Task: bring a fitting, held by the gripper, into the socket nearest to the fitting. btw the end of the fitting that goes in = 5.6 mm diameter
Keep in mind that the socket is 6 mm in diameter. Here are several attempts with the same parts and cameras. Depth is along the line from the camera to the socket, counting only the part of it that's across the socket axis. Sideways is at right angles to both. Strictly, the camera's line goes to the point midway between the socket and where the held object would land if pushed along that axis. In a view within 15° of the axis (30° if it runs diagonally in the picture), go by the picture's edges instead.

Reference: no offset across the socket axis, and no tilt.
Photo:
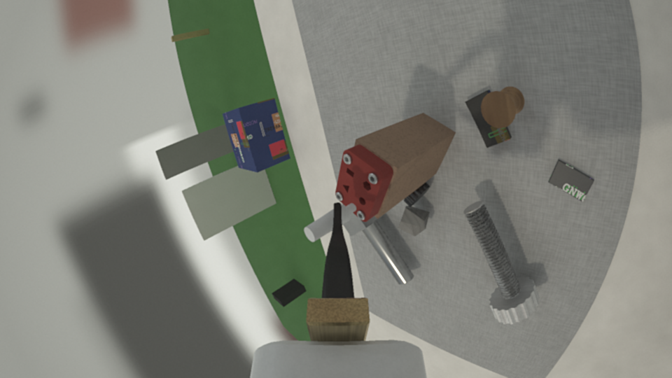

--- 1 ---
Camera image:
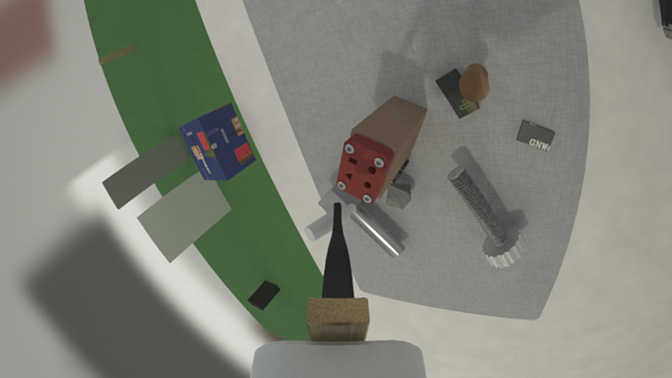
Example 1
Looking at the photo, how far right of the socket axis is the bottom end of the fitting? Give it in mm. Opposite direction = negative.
1
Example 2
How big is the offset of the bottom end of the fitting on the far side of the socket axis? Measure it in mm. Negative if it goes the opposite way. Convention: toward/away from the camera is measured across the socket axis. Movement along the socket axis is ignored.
-1
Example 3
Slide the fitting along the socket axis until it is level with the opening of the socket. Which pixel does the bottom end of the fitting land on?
(369, 185)

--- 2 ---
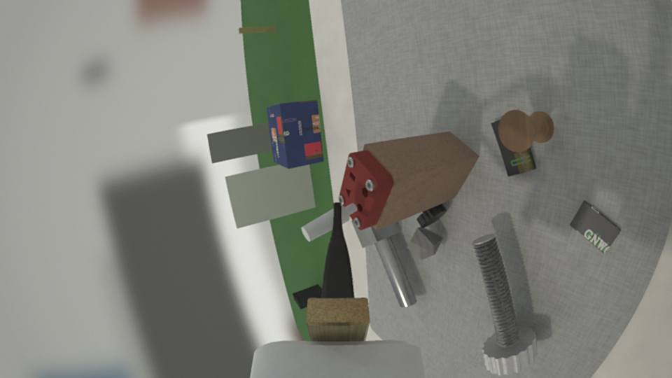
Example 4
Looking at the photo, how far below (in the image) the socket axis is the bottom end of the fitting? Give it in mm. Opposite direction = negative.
-2
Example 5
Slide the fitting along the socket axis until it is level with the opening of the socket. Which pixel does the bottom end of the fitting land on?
(359, 205)

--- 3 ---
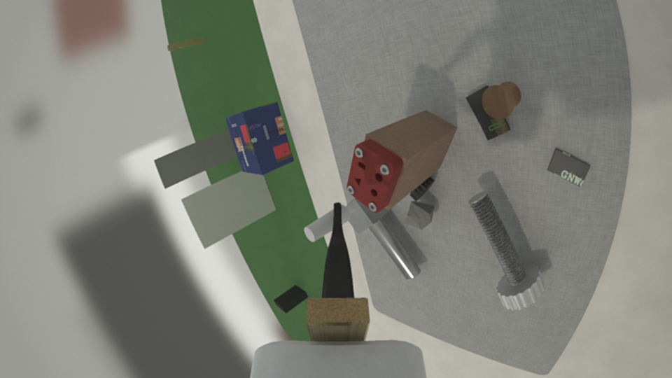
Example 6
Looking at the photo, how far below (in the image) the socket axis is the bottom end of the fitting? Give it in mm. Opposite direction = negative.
0
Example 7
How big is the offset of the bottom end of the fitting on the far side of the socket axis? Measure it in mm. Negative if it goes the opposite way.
0
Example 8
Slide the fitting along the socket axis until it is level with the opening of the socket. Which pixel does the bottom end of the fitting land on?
(374, 193)
